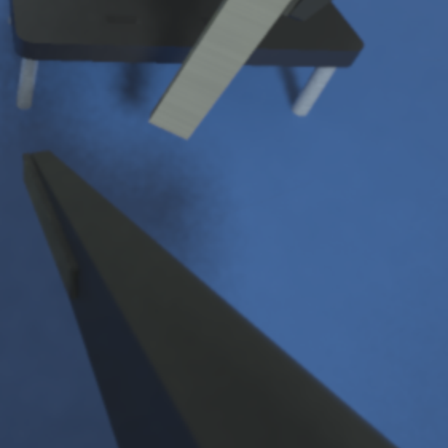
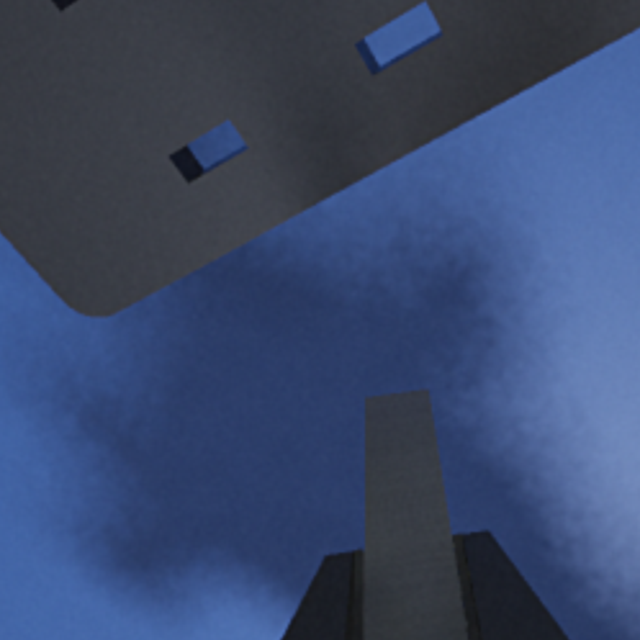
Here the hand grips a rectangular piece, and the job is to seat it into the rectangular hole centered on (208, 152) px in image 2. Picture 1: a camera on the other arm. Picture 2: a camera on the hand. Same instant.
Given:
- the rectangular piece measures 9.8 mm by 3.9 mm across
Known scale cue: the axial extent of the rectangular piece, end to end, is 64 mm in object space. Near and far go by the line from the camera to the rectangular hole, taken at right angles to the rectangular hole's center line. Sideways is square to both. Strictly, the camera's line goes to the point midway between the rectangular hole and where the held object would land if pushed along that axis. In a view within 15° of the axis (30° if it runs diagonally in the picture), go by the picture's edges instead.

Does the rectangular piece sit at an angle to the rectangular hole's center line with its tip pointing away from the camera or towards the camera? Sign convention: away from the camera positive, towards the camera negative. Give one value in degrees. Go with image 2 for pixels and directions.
9
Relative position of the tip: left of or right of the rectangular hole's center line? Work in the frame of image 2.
Right
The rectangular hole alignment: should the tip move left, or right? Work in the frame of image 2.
Left
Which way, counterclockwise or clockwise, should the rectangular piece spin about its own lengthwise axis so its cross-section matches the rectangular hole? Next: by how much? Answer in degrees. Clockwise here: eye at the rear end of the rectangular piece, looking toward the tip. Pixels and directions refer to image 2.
Counterclockwise, 24°
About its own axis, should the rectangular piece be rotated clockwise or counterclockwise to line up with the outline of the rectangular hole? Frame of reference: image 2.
Counterclockwise
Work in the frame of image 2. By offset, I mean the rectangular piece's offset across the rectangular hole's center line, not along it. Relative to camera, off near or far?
Far
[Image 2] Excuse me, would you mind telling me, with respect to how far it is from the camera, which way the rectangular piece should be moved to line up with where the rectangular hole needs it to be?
Nearer the camera
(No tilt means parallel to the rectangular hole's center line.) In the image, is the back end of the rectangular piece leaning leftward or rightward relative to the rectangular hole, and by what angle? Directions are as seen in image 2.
Rightward, 5°
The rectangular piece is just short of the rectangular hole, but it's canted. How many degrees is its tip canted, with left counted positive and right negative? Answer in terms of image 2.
+5°
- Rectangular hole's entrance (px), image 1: [123, 19]
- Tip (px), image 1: [168, 126]
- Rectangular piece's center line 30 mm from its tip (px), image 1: [233, 31]
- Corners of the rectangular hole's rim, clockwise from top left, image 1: [105, 14], [138, 15], [141, 23], [107, 23]
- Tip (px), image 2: [398, 403]
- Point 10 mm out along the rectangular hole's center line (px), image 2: [181, 175]
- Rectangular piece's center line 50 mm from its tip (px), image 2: [417, 634]
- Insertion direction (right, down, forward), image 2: [0.01, -0.55, 0.83]
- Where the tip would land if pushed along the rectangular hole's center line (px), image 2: [399, 399]
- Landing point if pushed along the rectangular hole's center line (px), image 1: [167, 129]
